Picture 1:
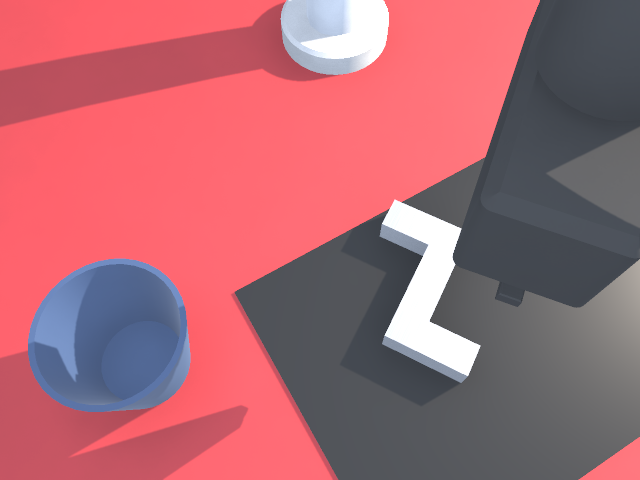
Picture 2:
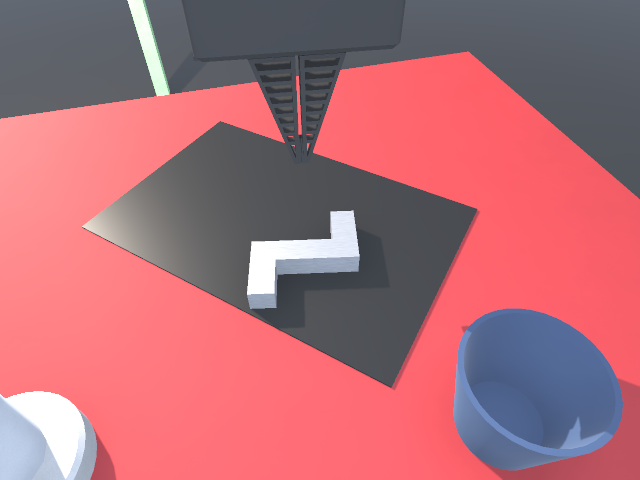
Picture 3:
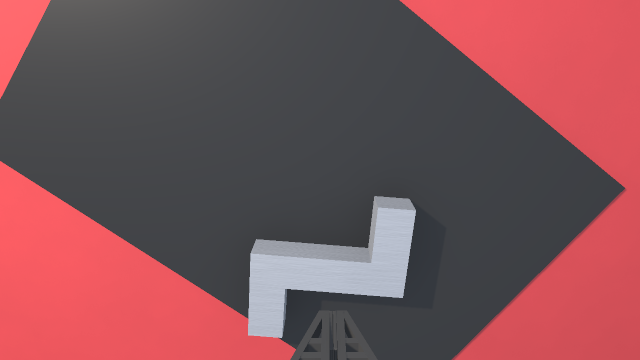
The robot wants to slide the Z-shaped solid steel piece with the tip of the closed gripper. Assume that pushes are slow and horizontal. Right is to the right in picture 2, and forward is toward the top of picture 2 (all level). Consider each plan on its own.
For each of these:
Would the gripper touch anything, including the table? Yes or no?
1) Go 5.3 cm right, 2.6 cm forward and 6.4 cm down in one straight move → No
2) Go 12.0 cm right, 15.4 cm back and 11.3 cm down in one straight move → Yes
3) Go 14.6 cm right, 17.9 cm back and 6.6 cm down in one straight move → Yes
